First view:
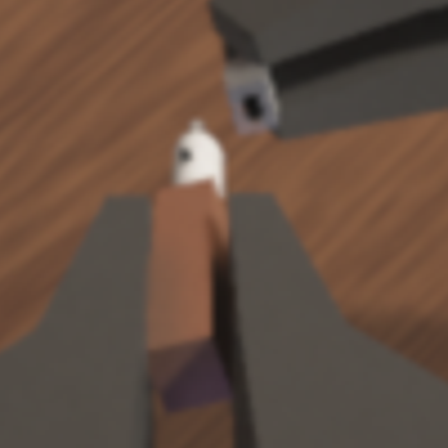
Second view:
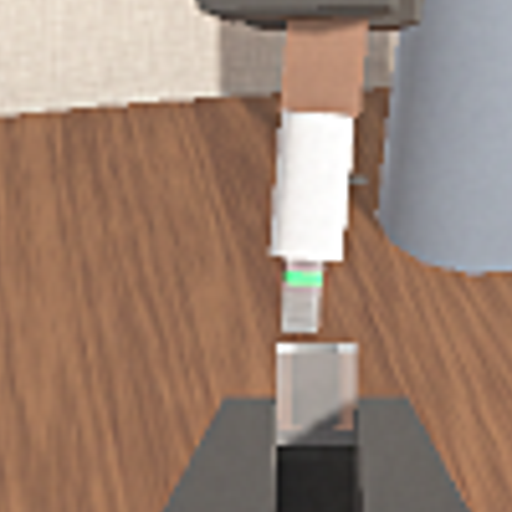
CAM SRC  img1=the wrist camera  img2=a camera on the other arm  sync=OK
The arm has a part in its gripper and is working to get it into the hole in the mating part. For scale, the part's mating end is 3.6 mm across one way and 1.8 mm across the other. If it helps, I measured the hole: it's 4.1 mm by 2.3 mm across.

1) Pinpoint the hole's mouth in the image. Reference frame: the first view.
(252, 108)

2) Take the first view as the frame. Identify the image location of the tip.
(199, 133)

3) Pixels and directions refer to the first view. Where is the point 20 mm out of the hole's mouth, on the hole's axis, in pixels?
(262, 194)

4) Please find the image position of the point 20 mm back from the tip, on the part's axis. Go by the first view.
(195, 209)

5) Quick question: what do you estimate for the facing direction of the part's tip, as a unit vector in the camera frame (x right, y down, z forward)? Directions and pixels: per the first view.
[-0.01, -0.51, 0.86]

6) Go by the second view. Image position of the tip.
(298, 331)

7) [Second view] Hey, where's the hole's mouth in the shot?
(316, 348)

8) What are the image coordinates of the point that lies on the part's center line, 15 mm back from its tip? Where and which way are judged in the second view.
(313, 169)

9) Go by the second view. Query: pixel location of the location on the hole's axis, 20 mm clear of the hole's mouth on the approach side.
(316, 116)

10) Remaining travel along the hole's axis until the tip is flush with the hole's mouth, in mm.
0.3 mm

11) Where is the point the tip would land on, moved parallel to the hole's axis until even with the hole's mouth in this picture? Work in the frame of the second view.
(298, 334)

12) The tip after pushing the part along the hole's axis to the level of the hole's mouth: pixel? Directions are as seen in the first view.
(199, 132)

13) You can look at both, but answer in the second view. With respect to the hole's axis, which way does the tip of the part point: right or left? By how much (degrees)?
5 degrees left

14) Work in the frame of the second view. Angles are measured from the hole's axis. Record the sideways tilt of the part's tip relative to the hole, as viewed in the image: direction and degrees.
Left, 5°

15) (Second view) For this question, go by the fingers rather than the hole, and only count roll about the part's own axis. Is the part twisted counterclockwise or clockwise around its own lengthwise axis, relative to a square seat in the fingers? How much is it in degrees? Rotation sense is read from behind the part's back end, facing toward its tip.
Unclear from this view: somewhere between 11 degrees clockwise and 26 degrees counterclockwise. A closer look or another angle would help.

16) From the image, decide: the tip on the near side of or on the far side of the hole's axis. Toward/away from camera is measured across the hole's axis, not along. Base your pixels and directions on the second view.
Far side

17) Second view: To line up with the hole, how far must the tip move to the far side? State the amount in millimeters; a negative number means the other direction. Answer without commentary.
-7.2

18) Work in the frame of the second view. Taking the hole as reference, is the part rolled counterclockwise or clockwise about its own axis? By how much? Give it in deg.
Unclear from this view: somewhere between 10 degrees clockwise and 27 degrees counterclockwise. A closer look or another angle would help.

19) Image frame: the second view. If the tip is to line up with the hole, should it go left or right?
Right

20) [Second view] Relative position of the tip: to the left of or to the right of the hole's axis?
Left

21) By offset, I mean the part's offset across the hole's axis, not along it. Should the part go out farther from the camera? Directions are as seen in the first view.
No

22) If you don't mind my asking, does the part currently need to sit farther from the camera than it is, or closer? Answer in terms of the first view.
closer
